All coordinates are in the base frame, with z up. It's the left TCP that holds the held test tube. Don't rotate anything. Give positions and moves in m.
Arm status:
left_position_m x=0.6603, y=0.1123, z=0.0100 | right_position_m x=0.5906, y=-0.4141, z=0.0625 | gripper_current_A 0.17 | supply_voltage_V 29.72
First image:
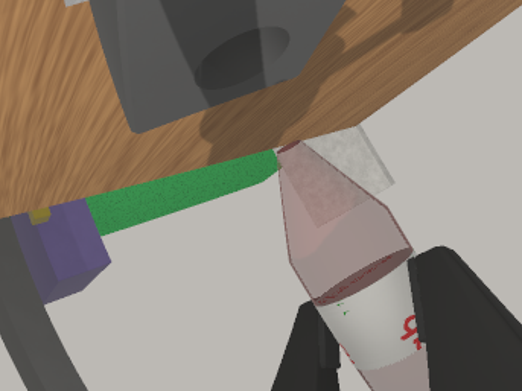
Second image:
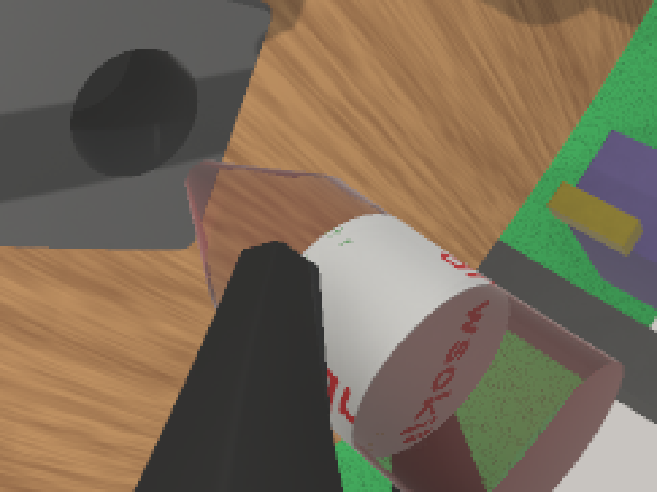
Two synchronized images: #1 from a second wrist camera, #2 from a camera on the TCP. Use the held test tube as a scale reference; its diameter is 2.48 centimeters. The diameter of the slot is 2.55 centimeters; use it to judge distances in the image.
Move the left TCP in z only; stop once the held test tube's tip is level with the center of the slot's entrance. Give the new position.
x=0.6603, y=0.1123, z=-0.0139
